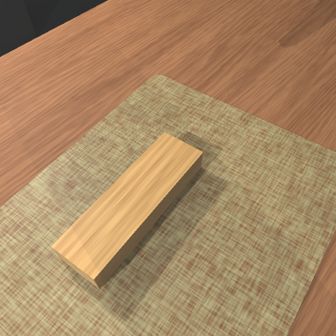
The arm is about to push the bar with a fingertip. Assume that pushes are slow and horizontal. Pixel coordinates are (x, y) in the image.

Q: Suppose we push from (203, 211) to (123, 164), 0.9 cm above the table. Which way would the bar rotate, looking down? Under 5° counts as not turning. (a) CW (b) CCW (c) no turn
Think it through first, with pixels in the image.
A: In the image, it goes mostly left.
The center of mass is at (135, 202).
The push's line passes above the center of mass.
Pushing left, above the center of mass, turns it counterclockwise.
Answer: b
